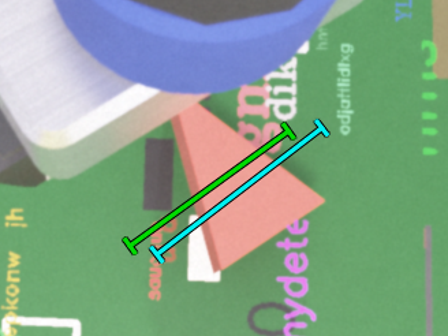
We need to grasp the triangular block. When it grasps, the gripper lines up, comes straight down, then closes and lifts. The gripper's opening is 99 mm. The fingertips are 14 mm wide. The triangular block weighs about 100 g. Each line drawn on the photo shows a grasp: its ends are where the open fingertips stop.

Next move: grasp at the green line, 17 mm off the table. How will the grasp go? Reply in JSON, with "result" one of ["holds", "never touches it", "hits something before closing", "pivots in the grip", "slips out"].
{"result": "holds"}
